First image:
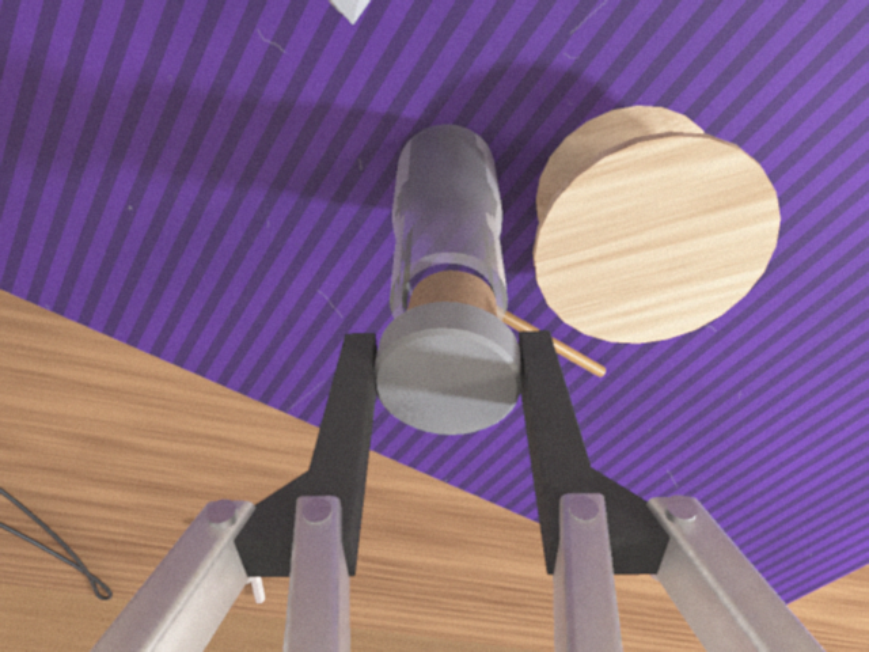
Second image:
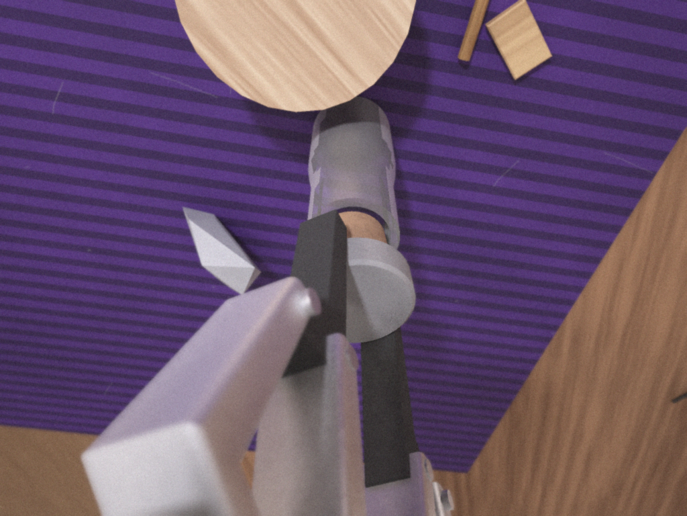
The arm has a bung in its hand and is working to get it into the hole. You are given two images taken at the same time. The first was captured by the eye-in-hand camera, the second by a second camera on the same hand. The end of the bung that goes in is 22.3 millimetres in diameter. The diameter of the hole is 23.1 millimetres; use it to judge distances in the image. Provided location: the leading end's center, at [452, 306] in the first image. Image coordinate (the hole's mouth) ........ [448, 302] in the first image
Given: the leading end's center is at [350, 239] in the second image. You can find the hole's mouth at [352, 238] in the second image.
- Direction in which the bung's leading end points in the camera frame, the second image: [-0.05, -0.65, 0.76]
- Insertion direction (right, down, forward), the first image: [0.01, -0.62, 0.79]
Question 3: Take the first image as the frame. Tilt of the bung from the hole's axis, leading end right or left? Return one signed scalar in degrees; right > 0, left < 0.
+4
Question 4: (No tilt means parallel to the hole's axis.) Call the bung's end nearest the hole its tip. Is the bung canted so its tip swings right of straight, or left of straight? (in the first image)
Right
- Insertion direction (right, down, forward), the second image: [0.01, -0.62, 0.79]
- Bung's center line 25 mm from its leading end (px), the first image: [447, 378]
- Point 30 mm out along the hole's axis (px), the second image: [353, 306]
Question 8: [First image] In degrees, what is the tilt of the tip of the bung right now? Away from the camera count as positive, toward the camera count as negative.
-2°
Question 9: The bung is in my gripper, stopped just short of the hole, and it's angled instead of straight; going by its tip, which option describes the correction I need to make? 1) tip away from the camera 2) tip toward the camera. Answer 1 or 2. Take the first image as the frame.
1
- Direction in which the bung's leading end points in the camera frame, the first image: [0.07, -0.64, 0.77]
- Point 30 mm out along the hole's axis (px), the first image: [450, 387]
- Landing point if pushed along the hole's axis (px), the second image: [350, 236]
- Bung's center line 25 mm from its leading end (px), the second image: [355, 298]
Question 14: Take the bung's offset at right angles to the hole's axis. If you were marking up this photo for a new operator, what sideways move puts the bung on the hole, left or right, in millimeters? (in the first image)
Left, 1 mm
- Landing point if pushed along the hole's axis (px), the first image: [452, 301]
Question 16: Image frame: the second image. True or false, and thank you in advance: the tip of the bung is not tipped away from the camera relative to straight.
True
